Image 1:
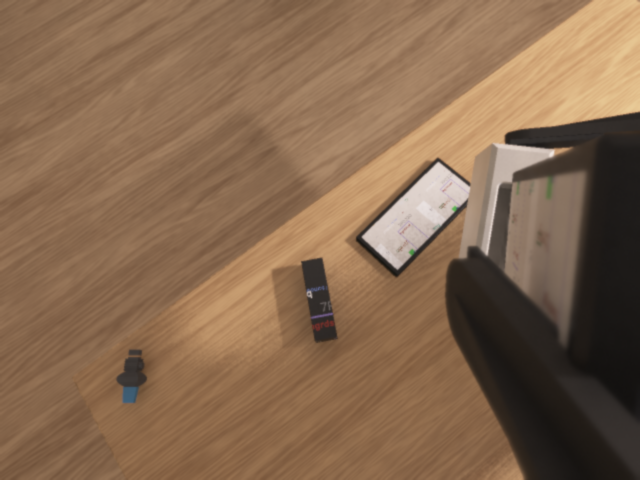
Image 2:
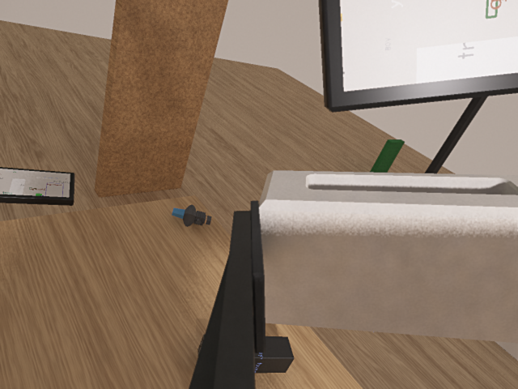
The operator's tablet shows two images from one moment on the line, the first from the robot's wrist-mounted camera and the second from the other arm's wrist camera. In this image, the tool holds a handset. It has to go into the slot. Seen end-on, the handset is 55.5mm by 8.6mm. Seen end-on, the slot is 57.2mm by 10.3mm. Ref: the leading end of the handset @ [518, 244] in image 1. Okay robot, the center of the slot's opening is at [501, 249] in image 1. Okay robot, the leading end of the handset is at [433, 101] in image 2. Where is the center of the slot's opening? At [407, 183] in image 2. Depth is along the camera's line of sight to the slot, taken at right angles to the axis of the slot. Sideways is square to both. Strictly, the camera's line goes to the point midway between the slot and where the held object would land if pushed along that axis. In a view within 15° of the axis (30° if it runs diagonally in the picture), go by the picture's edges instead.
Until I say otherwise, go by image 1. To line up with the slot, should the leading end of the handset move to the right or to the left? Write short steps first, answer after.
Leading end at [518, 244], slot at [501, 249]
Gap along the axis ≈ 23.7 mm
Pushed straight in, it lands at [502, 242]
Its miss has a component of 1.5 px to the right
Scale that way ≈ 2.41 px/mm
Offset = 1.5 / 2.41 = 0.6 mm
=> Left
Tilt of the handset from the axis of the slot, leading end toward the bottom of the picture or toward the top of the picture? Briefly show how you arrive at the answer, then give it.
Leading end at [518, 244]
50 mm back along its center line: [535, 266]
If it were straight, that would be at [570, 253]
The difference has a component of 13.1 px toward the bottom of the picture
At about 3.63 px/mm, that's 13.1 / 3.63 = 3.6 mm
Its back end leans asin(3.6 / 50) = 4° that way, so its leading end points toward the top of the picture
=> Up
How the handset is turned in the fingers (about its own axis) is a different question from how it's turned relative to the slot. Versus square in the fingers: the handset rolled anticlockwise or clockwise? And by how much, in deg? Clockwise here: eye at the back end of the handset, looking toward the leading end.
Clockwise, 5°
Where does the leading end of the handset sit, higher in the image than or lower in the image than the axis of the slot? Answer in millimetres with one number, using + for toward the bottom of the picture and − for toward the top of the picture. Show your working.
Leading end at [518, 244], slot at [501, 249]
Gap along the axis ≈ 23.7 mm
Pushed straight in, it lands at [502, 242]
Its miss has a component of 6.9 px toward the top of the picture
Scale that way ≈ 2.29 px/mm
Offset = 6.9 / 2.29 = 3.0 mm
=> -3.0
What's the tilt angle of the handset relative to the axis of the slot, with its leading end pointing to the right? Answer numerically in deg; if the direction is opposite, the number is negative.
10
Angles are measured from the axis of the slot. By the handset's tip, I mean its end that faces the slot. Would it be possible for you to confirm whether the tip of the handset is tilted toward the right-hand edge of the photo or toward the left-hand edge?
It is tilted toward the right-hand edge.
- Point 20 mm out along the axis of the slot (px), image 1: [513, 251]
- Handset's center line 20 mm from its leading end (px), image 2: [435, 17]
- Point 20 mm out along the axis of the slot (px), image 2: [418, 115]
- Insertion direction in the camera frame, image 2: [0.03, 0.90, 0.43]
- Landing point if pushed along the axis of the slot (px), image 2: [418, 184]
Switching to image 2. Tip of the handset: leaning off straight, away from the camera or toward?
Toward
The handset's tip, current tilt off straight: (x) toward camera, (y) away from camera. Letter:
x
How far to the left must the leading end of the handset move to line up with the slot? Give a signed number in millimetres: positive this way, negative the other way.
3.0
